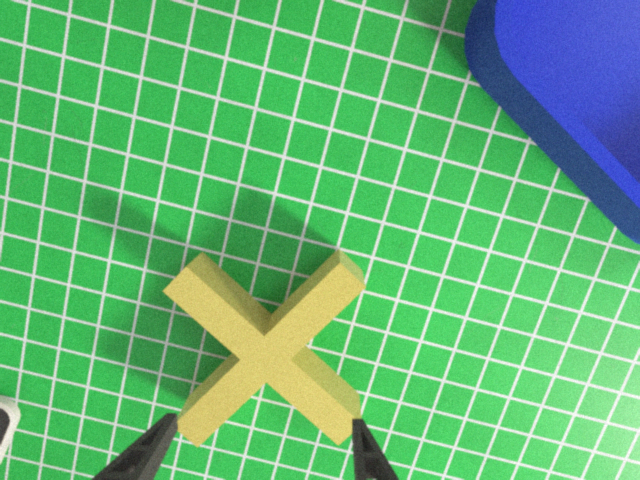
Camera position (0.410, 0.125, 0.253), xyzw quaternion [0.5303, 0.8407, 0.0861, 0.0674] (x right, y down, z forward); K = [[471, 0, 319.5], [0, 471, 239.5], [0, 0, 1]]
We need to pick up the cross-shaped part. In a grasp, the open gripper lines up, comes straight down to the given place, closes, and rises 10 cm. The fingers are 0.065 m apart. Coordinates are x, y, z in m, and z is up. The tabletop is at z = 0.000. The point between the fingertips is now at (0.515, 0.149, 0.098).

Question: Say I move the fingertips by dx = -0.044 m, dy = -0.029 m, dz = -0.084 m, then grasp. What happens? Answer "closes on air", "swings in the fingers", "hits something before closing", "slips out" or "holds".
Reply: closes on air
